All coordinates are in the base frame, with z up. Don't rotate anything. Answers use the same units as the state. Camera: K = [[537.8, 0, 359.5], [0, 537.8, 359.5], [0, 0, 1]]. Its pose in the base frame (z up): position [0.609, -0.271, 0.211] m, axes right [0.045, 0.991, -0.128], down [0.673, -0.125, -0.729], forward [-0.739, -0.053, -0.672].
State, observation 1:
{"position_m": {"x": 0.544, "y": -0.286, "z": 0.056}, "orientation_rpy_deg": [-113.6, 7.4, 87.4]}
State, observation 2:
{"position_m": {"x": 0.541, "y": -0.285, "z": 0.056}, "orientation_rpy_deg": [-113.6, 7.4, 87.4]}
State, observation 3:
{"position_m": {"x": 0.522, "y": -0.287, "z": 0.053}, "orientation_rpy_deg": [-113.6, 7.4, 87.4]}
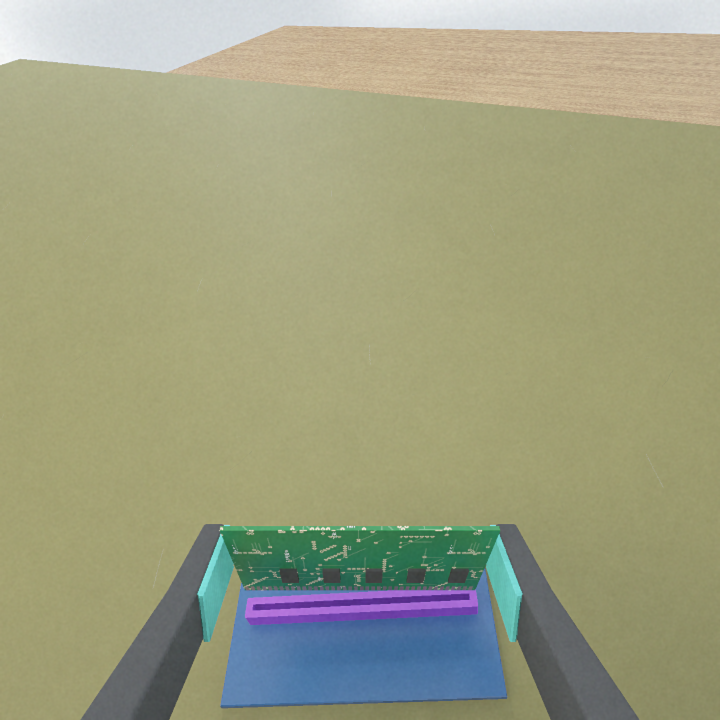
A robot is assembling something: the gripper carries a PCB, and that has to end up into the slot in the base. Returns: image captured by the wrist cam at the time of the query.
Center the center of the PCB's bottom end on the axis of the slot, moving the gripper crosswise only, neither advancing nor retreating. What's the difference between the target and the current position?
{"x": -0.002, "y": -0.002, "z": 0.000}
